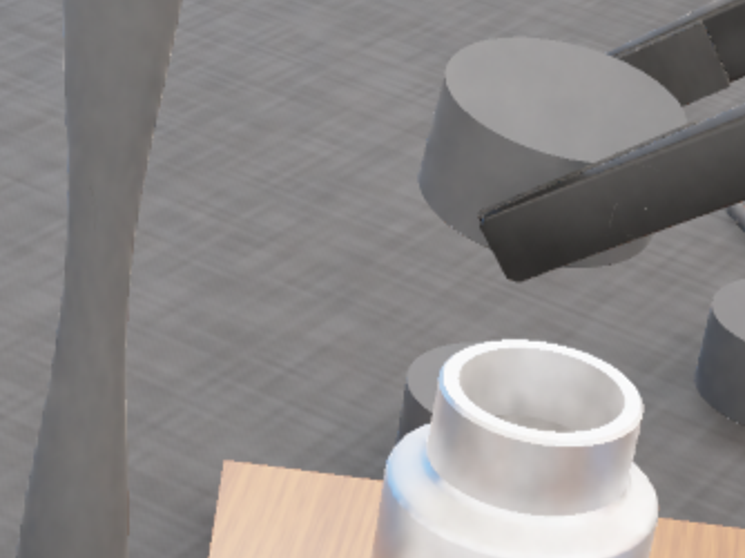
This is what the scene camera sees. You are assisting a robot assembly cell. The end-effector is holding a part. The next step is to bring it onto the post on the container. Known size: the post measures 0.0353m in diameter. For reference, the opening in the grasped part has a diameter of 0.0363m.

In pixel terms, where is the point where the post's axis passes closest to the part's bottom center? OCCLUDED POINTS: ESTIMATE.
(576, 212)

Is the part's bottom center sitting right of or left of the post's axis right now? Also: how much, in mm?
left, 7 mm

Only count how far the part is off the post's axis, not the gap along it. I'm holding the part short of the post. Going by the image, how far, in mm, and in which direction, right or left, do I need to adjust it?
7 mm, right

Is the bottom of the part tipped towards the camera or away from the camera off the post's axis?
away

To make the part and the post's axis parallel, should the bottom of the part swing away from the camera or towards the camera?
towards

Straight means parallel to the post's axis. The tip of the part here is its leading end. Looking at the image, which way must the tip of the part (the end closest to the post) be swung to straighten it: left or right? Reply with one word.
right

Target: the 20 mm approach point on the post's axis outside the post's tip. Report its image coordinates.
(562, 285)

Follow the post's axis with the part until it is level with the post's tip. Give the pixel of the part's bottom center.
(502, 378)

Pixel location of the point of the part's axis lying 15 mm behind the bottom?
(559, 122)

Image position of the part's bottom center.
(535, 202)

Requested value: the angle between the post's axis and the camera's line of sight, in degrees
61°

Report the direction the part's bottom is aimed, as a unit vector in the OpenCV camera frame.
[-0.17, 0.77, 0.61]

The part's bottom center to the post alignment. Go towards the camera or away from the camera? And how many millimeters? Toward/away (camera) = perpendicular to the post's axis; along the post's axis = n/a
towards, 1 mm

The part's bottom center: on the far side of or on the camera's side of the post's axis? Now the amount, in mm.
far side, 1 mm
